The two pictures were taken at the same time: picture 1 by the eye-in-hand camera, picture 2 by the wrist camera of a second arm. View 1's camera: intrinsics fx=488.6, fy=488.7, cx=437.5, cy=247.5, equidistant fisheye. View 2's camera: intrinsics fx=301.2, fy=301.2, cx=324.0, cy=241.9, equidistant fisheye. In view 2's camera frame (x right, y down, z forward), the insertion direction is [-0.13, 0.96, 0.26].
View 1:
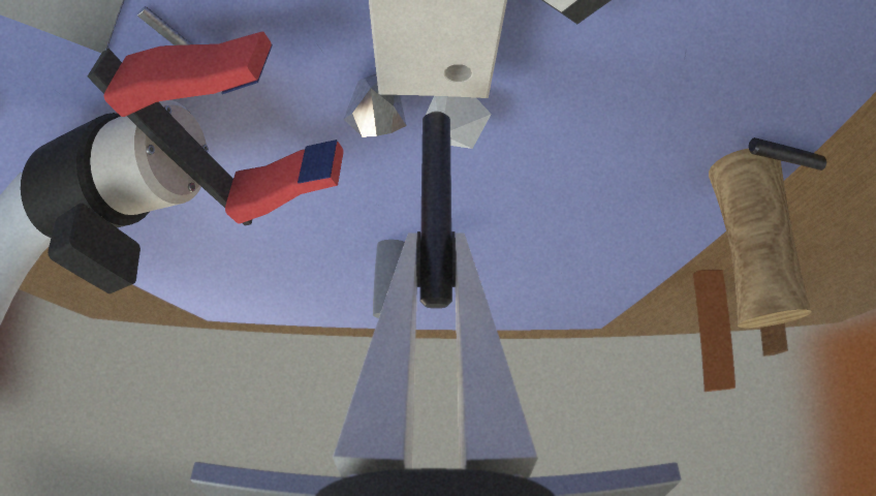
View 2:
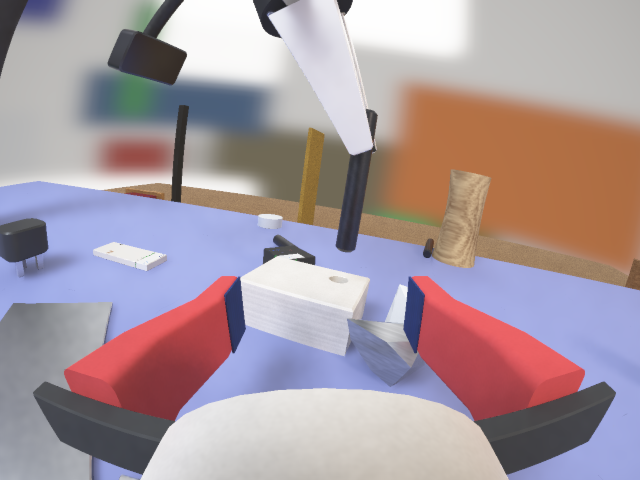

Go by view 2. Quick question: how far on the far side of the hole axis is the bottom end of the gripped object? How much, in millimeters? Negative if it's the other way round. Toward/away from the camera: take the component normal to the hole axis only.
-9
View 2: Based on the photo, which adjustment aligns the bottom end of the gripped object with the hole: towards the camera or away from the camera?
Away
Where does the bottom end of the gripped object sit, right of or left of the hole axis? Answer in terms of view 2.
Right
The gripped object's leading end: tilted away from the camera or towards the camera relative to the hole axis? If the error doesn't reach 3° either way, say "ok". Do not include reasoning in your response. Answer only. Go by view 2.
ok
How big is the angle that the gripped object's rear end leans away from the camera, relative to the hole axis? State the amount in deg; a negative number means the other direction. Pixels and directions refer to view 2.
1
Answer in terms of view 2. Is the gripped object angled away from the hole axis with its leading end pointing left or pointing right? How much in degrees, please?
Left, 1°
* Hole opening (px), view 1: [458, 73]
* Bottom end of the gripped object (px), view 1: [436, 116]
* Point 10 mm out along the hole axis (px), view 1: [458, 91]
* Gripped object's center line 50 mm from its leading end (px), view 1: [436, 228]
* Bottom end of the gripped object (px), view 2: [344, 250]
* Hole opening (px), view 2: [338, 279]
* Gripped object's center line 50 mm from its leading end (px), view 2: [359, 162]
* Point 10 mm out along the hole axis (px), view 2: [341, 264]
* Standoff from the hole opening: 22 mm
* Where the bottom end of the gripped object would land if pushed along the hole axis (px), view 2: [339, 285]
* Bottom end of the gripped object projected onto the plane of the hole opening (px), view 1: [437, 77]
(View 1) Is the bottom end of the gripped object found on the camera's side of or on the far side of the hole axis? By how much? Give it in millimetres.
Far side, 3 mm
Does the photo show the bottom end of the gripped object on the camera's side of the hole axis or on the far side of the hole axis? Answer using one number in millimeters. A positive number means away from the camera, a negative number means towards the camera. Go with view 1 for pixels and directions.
3
